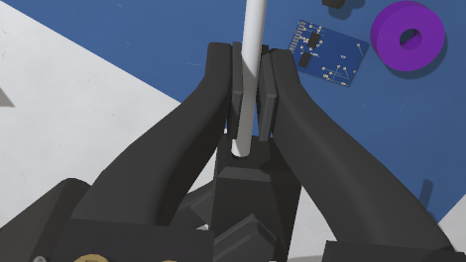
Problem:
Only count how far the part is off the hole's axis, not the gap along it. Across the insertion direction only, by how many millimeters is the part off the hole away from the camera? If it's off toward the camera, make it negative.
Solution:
-16.1 mm
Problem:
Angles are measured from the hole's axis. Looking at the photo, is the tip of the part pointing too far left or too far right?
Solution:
It's pointing too far right.
